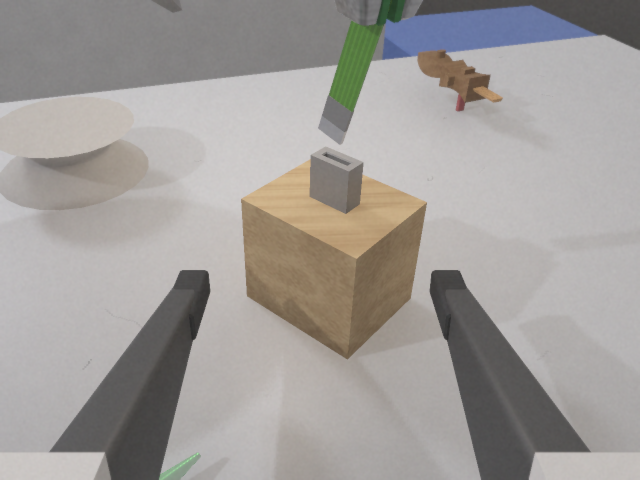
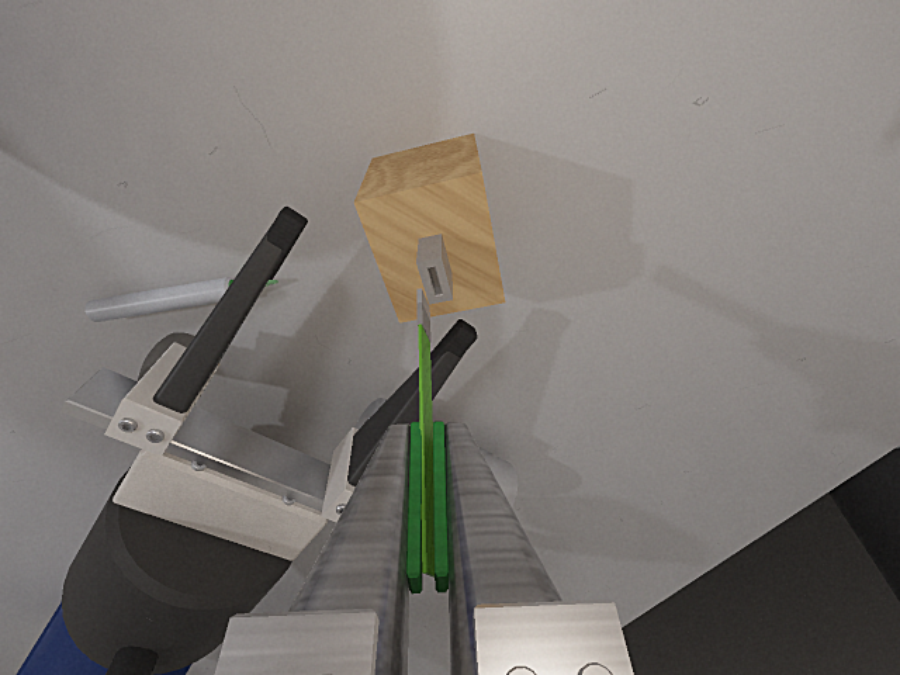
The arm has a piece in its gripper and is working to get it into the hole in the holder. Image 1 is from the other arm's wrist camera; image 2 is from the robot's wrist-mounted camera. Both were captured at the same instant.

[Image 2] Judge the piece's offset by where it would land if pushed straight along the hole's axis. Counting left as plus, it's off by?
2.6 mm
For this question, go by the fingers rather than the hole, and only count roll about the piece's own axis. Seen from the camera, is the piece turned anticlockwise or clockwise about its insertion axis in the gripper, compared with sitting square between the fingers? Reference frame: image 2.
Anticlockwise
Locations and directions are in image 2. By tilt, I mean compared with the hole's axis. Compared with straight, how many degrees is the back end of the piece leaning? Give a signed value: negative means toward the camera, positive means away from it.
+16°
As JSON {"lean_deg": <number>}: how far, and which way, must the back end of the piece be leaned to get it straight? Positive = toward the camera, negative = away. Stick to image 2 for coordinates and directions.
{"lean_deg": 16}
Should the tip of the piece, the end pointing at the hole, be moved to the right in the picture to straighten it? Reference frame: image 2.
Yes
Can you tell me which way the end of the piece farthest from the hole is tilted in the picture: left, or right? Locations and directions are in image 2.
Right
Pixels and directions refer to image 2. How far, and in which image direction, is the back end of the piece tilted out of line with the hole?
4° to the right
